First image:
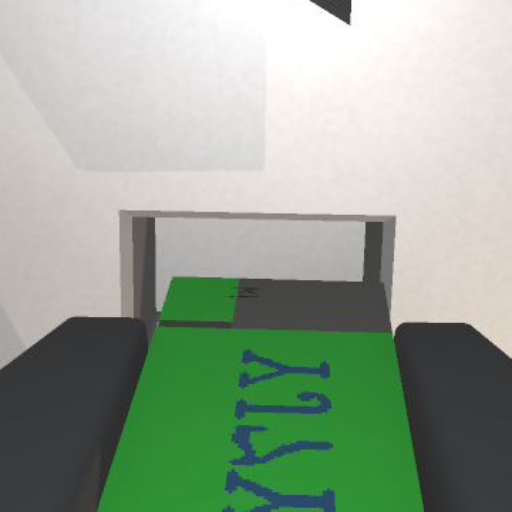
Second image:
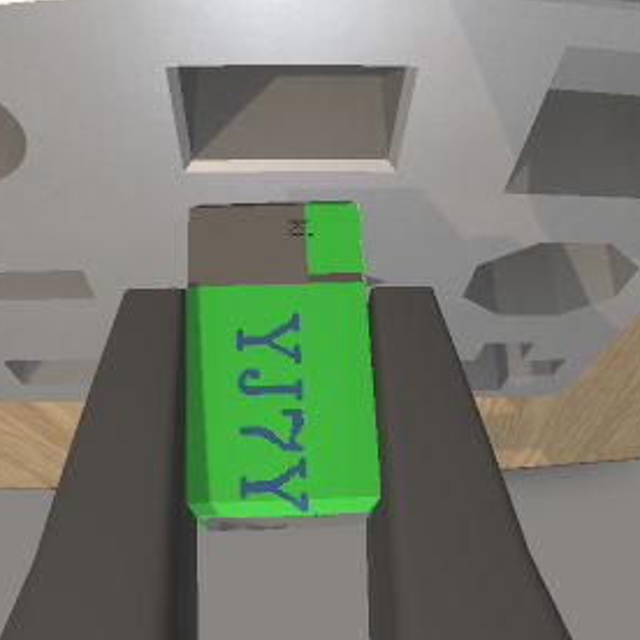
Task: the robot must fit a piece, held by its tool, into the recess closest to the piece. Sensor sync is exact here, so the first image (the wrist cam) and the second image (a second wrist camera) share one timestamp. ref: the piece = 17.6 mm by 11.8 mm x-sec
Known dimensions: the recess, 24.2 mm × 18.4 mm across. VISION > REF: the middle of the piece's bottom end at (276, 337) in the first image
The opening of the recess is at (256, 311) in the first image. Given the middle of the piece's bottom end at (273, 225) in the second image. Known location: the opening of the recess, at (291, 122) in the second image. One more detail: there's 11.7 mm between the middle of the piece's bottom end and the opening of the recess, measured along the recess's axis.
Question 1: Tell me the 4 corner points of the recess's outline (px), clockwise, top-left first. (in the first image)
(130, 220), (384, 226), (375, 397), (133, 393)

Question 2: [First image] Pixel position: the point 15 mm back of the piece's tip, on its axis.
(270, 437)

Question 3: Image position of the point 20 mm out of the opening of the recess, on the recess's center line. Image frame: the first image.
(249, 424)

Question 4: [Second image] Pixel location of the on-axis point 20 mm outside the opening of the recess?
(293, 279)

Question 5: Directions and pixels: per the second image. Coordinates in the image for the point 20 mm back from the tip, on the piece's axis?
(279, 398)

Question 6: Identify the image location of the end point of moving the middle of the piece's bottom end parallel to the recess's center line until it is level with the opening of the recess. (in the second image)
(273, 139)

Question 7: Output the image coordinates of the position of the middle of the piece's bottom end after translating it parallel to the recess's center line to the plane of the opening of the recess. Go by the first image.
(277, 281)

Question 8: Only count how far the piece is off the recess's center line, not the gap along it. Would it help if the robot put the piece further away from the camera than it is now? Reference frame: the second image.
No

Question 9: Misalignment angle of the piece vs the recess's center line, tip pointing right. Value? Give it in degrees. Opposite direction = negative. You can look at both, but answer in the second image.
-1

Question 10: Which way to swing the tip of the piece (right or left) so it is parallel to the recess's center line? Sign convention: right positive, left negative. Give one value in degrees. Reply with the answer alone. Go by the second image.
+1

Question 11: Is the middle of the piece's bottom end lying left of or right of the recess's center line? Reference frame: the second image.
left

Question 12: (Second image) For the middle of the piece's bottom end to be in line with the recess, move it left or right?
right

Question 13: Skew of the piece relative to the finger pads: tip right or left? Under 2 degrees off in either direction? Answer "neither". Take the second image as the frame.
neither
